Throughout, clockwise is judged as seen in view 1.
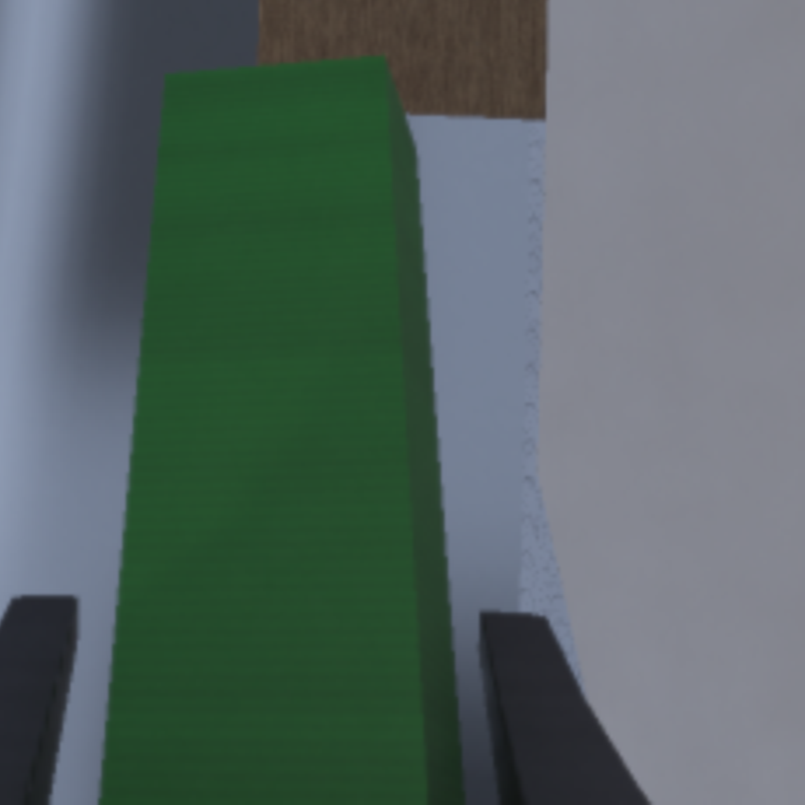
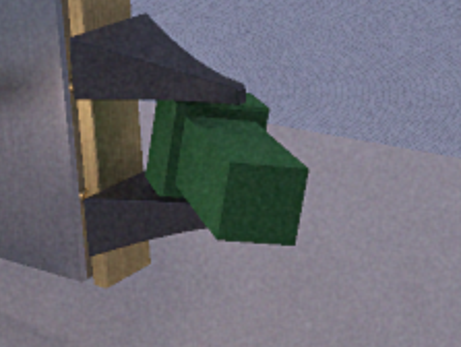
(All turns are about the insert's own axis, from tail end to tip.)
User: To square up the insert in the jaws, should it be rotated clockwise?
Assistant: Yes

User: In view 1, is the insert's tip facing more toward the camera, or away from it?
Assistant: Away

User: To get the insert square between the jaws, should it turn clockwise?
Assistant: Yes
